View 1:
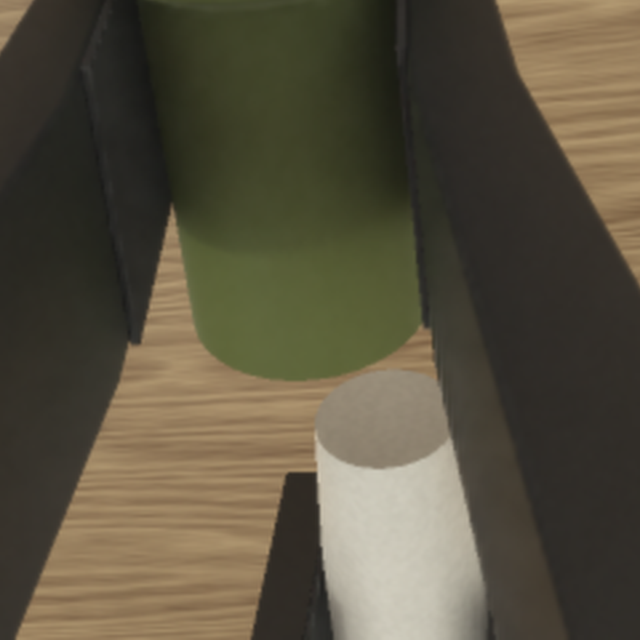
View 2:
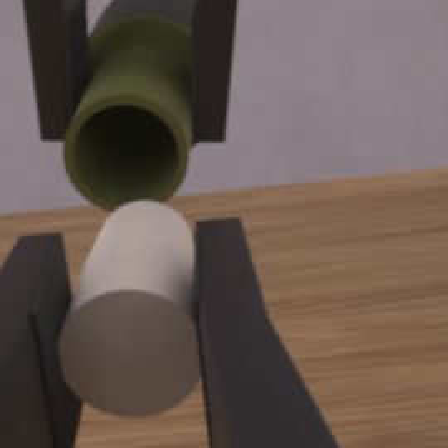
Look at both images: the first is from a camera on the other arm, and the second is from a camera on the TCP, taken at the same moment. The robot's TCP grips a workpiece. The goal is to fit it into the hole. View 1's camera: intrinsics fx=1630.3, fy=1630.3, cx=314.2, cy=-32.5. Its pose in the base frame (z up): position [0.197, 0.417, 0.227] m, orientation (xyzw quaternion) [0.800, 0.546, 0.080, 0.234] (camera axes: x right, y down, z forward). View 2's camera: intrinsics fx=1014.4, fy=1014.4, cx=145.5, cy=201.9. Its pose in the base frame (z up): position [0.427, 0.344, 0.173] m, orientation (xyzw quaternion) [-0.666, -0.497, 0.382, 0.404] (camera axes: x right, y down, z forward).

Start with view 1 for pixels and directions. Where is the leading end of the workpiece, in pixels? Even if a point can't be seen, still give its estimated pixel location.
(385, 417)
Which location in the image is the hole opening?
(311, 301)
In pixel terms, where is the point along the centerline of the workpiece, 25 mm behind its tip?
(413, 609)
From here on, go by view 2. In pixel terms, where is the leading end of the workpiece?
(145, 244)
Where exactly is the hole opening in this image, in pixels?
(125, 155)
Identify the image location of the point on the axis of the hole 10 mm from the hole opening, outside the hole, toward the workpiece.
(119, 177)
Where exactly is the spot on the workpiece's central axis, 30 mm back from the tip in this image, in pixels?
(132, 347)
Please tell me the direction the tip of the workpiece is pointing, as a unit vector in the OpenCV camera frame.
[0.05, -0.37, 0.93]
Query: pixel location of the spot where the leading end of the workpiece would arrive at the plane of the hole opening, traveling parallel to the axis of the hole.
(155, 195)
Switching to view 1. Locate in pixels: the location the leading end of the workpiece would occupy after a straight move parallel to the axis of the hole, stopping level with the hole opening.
(366, 250)
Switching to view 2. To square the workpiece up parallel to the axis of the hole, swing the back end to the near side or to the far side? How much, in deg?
0 degrees
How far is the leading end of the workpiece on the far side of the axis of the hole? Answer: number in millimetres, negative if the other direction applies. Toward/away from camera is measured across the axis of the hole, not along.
5.6
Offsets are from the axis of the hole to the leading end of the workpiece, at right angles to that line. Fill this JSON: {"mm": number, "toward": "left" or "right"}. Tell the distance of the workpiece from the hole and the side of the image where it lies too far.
{"mm": 6.2, "toward": "right"}
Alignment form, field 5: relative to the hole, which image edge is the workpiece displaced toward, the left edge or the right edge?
Right edge
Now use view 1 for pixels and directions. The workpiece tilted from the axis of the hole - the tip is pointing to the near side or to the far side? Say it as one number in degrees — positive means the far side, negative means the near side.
0
